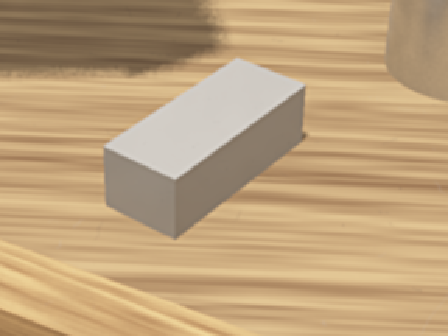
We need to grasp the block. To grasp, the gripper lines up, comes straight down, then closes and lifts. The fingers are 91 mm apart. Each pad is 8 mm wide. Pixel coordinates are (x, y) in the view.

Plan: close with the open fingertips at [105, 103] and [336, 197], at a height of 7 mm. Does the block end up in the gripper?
Yes
